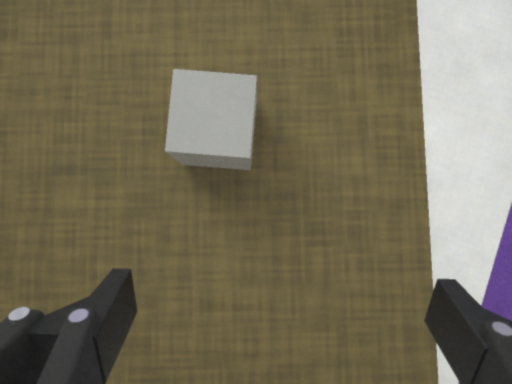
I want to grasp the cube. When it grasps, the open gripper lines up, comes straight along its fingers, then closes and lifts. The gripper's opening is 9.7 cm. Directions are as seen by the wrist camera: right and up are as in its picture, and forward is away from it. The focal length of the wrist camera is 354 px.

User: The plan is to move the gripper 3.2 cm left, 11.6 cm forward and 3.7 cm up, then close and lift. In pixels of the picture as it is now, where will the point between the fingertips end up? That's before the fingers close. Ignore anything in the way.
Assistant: (220, 187)

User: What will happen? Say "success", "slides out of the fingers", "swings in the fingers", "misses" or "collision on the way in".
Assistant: misses
